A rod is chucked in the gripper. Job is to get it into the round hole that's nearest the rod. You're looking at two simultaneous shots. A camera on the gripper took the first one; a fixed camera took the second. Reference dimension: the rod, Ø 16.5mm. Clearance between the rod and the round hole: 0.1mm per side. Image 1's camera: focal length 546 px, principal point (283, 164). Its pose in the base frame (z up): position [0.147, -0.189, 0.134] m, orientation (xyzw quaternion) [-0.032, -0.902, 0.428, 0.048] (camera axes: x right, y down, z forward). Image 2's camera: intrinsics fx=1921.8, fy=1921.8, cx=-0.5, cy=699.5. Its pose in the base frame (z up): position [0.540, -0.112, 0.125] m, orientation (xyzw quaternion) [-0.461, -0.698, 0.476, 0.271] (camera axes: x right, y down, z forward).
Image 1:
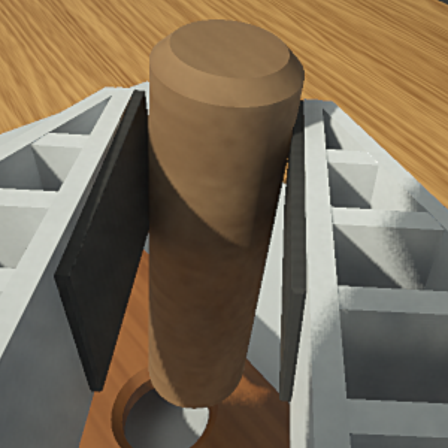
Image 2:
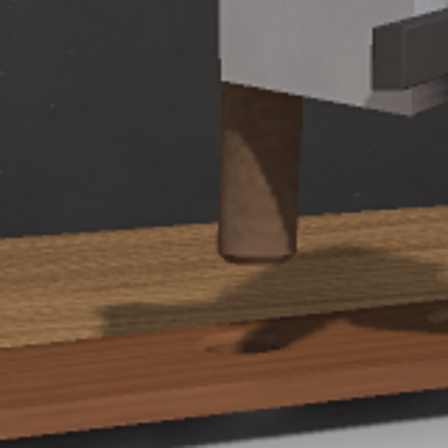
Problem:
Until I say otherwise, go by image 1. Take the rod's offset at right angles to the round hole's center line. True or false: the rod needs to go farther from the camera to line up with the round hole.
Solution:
True
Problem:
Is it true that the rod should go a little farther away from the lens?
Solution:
Yes
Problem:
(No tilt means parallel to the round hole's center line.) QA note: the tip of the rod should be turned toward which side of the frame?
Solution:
Right
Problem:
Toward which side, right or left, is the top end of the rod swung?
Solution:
right
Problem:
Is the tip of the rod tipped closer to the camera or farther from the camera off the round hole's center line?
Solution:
Farther
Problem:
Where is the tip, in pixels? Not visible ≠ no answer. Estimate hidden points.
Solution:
(196, 368)
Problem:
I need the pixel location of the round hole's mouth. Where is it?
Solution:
(165, 409)
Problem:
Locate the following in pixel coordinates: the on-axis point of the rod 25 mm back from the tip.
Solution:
(205, 279)
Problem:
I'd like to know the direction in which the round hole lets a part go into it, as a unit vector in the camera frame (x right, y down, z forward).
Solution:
[-0.06, 0.77, 0.63]
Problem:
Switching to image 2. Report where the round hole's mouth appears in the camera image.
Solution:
(242, 342)
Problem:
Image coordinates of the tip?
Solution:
(256, 261)
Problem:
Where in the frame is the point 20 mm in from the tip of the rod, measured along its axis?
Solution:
(259, 163)
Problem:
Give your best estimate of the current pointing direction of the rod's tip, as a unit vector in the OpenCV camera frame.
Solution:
[0.01, 0.95, 0.33]
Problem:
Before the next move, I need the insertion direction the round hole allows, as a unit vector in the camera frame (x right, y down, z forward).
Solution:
[0.06, 0.91, 0.40]
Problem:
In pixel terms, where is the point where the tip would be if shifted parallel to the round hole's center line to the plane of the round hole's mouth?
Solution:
(256, 335)
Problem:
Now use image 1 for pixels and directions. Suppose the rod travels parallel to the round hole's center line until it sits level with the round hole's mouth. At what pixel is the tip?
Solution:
(199, 411)
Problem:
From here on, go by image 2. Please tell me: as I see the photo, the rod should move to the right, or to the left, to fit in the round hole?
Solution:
To the left
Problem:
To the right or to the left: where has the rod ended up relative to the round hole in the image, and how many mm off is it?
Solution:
To the right, 3.1 mm
